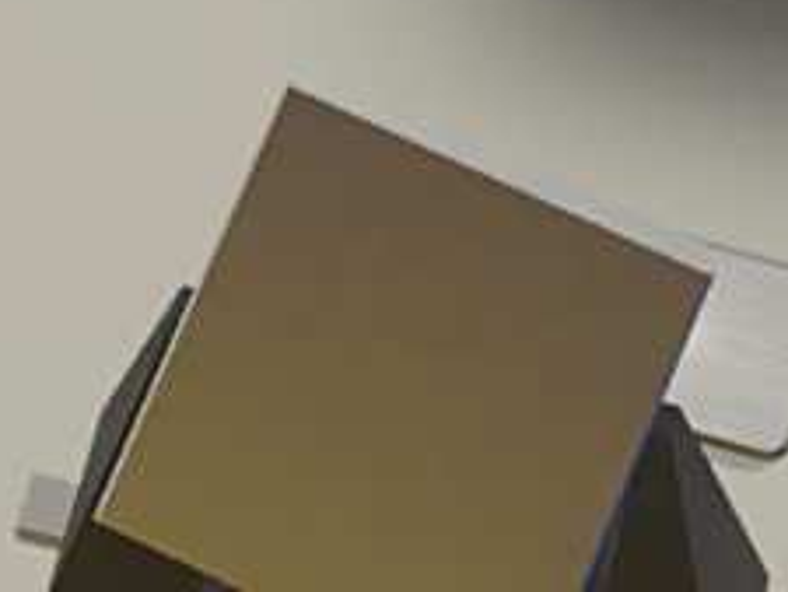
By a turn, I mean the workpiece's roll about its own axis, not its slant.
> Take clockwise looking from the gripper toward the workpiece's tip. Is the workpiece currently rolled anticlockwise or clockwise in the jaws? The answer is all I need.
Anticlockwise
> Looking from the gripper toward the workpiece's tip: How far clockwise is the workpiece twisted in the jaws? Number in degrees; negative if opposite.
-11
